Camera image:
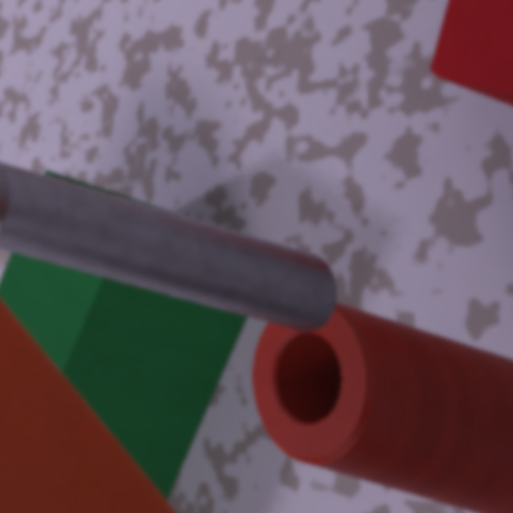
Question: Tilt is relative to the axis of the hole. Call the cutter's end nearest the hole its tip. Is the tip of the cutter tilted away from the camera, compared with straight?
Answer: Yes
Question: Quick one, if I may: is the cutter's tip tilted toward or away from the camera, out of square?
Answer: Away
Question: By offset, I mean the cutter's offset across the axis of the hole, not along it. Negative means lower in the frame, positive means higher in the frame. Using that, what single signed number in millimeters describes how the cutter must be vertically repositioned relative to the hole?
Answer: -6.3 mm
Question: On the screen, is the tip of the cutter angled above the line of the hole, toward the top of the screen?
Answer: Yes
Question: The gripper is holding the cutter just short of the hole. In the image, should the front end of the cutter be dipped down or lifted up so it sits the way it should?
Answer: down
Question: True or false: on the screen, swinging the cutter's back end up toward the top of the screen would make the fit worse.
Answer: False
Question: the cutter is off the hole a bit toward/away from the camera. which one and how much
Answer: toward, 5.1 mm
